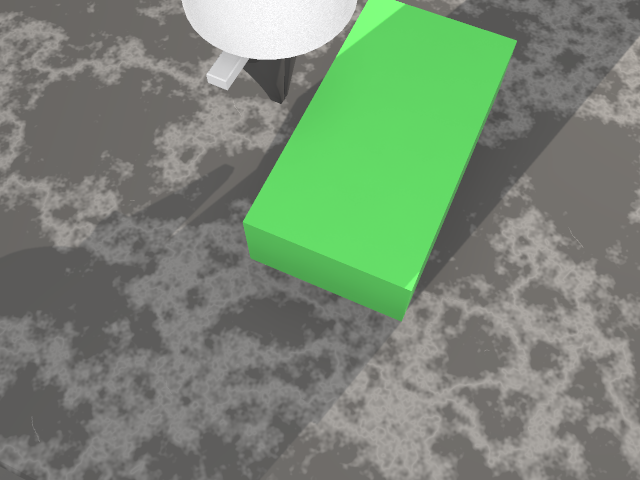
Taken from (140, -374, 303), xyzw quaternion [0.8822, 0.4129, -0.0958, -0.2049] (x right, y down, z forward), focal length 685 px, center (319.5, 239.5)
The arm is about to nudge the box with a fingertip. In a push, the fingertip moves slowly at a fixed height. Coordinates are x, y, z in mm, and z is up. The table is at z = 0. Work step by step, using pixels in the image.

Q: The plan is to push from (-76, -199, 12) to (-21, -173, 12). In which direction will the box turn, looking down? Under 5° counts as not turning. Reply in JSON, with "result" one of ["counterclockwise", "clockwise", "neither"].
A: Center of mass: (386, 147)
Path: (311, 23) to (413, 58)
Looking along the push, its line passes 65 mm left of the center of mass.
Pushing on the left turns it clockwise.
Answer: {"result": "clockwise"}
